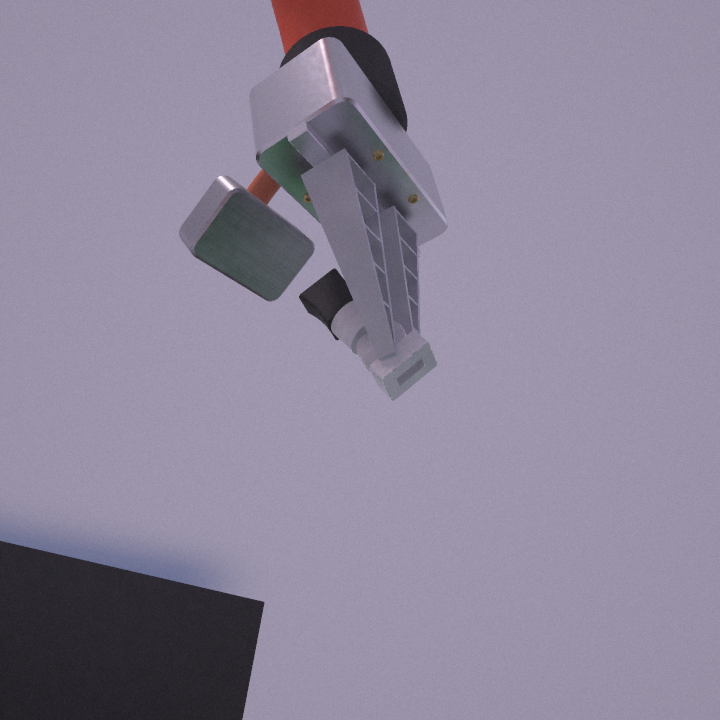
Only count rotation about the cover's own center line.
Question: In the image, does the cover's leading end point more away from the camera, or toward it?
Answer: toward
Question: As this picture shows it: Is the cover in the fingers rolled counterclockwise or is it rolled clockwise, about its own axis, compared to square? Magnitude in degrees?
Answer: clockwise, 16 degrees
